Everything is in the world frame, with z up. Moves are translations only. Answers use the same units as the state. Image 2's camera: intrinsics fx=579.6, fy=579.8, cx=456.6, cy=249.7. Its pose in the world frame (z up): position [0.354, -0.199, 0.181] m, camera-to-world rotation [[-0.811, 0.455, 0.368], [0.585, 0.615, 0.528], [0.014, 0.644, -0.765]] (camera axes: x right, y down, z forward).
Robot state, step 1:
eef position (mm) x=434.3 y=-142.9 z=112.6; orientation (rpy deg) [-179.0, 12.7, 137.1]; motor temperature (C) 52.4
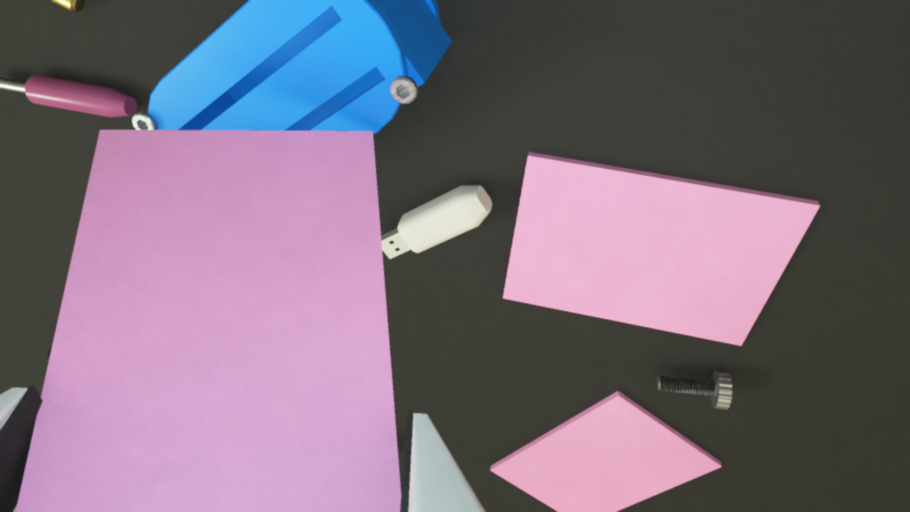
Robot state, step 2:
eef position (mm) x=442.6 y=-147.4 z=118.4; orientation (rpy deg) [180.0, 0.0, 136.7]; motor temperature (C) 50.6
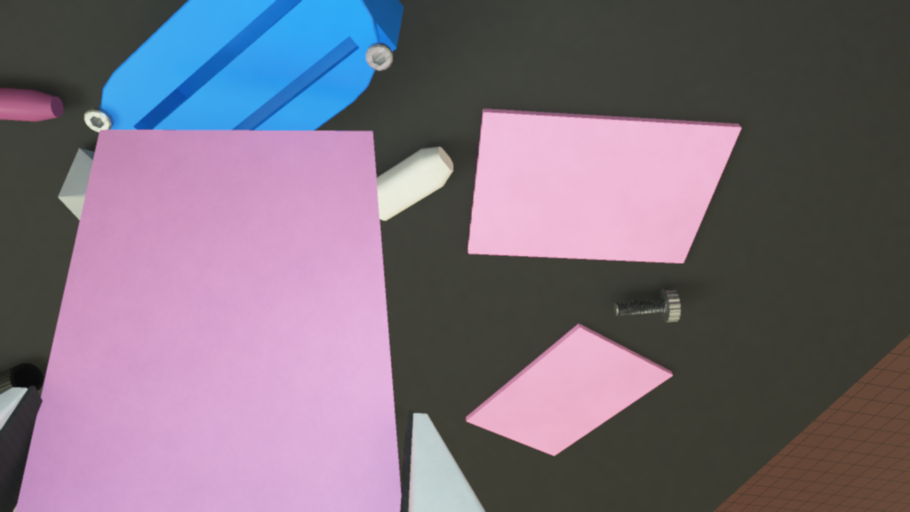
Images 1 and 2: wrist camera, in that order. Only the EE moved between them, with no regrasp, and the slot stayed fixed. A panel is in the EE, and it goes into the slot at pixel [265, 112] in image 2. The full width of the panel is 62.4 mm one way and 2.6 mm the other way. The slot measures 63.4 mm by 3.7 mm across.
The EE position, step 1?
x=434.3 y=-142.9 z=112.6
